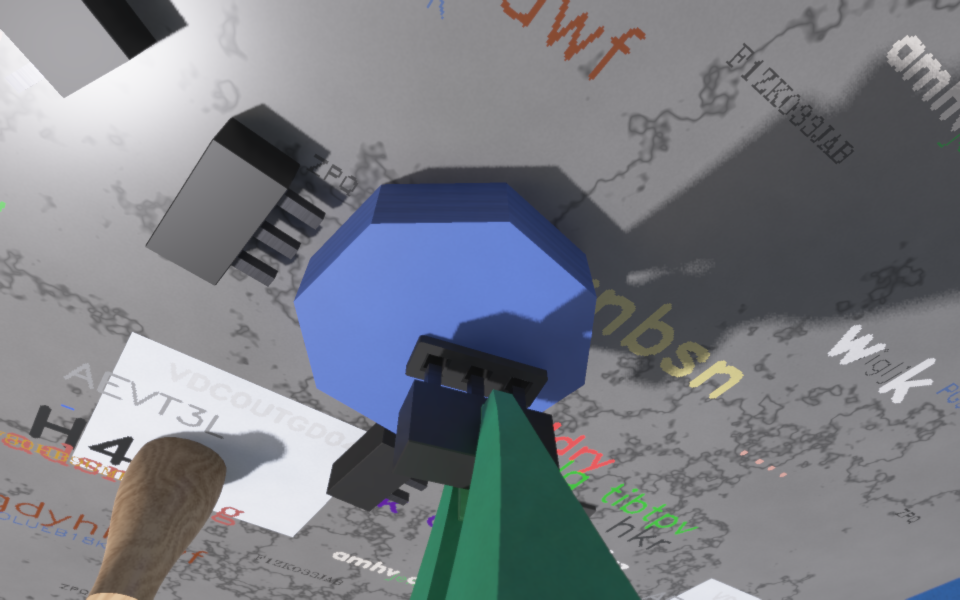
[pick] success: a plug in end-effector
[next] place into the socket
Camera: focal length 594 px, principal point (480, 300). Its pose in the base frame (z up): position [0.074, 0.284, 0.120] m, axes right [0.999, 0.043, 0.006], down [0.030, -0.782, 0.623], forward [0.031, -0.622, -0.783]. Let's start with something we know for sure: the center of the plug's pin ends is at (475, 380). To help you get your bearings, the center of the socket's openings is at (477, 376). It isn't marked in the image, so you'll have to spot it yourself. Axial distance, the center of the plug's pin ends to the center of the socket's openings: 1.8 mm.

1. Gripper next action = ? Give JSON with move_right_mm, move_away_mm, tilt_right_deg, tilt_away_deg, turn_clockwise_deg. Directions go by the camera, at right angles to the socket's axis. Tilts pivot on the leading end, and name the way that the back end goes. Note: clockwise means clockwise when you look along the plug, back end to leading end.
{"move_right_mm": 0.4, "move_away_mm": 0.4, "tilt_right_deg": -1, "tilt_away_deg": 0, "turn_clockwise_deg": 0}
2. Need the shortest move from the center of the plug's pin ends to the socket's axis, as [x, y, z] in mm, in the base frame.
[0.5, -0.4, 0.0]
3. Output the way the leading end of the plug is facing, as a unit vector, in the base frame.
[-0.01, 0.00, -1.00]
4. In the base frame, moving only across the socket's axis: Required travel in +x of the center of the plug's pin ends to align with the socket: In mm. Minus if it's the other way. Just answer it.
0.5
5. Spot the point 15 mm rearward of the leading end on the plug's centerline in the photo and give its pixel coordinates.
(475, 424)
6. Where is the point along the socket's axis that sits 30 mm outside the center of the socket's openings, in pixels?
(477, 469)
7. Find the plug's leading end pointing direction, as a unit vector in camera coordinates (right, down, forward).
[-0.02, -0.63, 0.78]
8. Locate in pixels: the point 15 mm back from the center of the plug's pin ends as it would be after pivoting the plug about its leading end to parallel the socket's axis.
(475, 424)
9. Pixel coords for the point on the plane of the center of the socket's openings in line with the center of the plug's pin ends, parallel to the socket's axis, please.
(475, 375)
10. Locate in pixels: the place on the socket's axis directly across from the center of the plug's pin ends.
(477, 381)
